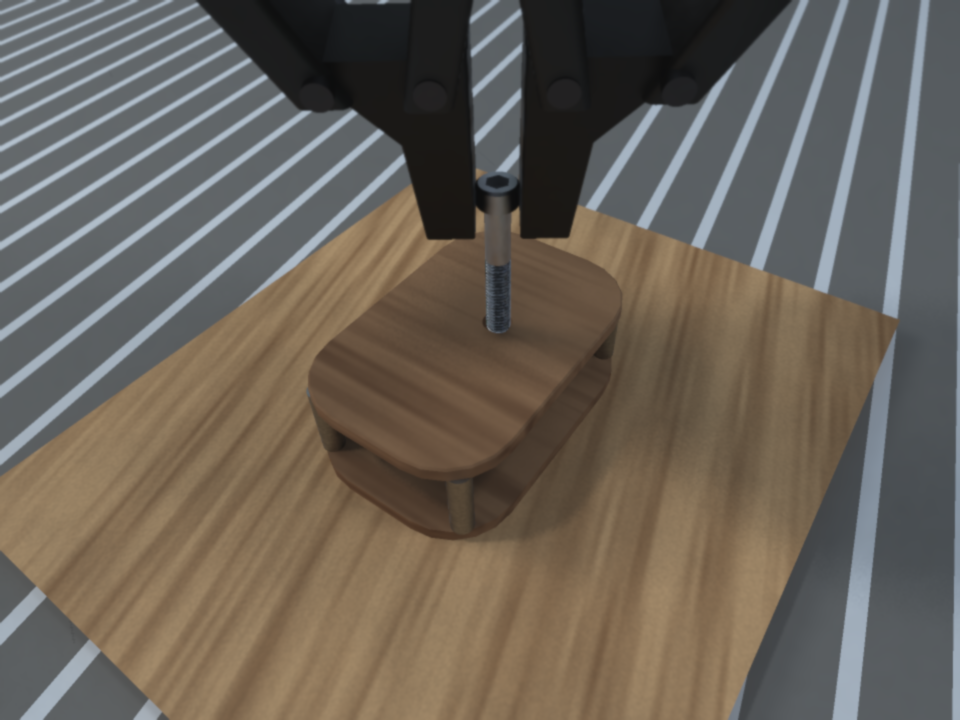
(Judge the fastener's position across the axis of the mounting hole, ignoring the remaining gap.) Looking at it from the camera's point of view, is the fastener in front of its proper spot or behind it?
front
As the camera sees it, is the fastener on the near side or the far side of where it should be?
the near side
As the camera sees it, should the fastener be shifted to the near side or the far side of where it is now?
the far side
